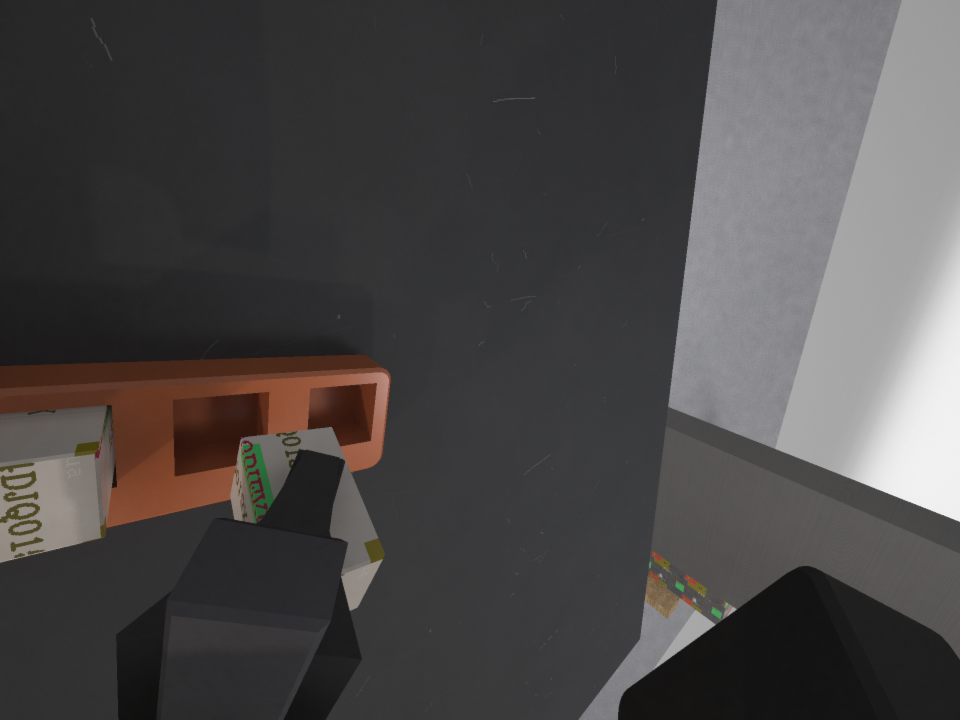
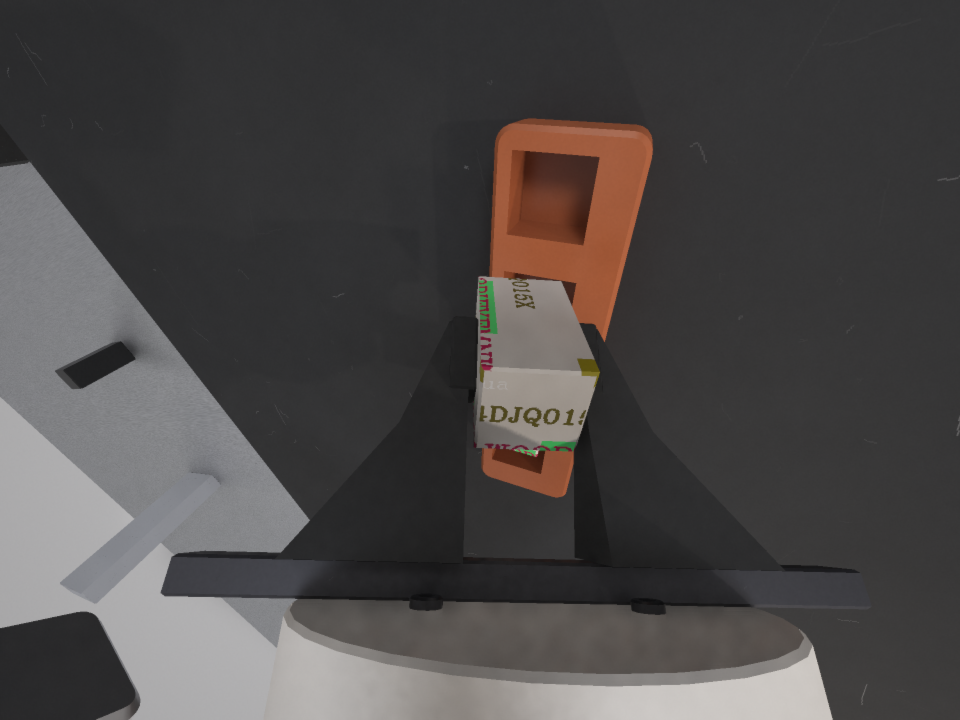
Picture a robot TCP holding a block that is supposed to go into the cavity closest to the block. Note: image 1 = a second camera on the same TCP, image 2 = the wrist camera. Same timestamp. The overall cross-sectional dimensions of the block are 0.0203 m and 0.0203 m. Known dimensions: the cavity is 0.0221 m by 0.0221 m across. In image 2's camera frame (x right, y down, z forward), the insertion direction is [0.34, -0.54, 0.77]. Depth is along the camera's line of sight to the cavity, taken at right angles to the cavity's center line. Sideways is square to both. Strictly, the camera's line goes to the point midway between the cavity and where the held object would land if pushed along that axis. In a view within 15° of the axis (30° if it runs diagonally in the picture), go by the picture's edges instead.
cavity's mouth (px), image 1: [223, 432]
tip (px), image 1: [281, 458]
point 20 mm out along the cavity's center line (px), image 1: [235, 468]
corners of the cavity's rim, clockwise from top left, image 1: [172, 399], [269, 391], [266, 459], [174, 476]
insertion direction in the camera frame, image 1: [-0.62, -0.28, 0.73]
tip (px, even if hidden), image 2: [514, 313]
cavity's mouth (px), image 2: [535, 309]
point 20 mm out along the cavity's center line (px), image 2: [518, 342]
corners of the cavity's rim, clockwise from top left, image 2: [504, 270], [576, 283], [564, 345], [500, 331]
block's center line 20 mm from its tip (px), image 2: [522, 359]
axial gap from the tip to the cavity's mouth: 22 mm
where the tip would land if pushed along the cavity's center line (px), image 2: [534, 280]
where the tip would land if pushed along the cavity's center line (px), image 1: [263, 422]
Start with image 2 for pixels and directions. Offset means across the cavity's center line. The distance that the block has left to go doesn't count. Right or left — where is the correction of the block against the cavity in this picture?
Right
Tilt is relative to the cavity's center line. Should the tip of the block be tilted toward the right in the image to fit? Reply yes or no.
yes
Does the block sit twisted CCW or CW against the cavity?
It sits twisted 3° CW.
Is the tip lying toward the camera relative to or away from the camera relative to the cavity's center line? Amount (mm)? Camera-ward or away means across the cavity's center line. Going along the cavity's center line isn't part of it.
toward, 9 mm
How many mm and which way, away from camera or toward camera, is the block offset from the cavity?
9 mm toward the camera.
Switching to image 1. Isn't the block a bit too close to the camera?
No
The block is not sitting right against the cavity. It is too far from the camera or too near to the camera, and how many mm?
Too far from the camera, by 2 mm.
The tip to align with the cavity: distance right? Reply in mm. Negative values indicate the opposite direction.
-10
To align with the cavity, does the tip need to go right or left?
left
